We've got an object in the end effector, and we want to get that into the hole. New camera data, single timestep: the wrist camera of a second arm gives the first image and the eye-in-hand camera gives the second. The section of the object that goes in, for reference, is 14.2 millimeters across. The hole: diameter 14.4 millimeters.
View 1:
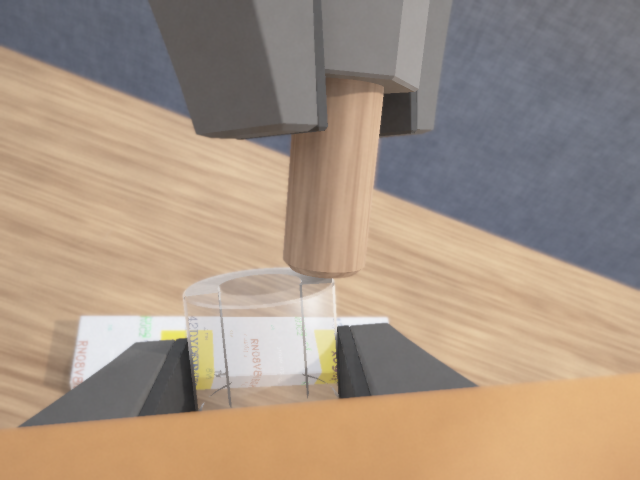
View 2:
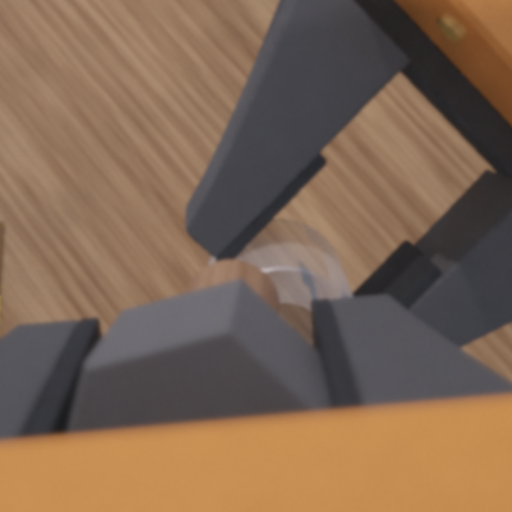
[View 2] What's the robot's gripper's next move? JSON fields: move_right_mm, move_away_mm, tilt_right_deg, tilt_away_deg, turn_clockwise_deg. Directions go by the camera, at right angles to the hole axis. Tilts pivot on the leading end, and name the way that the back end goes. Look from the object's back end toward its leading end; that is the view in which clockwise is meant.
{"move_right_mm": 7.1, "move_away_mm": 8.5, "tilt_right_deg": 3, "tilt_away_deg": 8, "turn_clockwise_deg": 0}
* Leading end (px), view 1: x=323, y=269
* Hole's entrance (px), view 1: x=259, y=283
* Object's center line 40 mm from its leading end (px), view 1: x=345, y=19
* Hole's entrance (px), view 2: x=282, y=345
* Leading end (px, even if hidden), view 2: x=232, y=303
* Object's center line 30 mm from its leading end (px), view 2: x=211, y=389
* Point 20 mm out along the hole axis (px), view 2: x=291, y=422
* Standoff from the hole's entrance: 2 mm
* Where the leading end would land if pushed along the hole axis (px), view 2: x=232, y=298
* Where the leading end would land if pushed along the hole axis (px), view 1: x=323, y=279
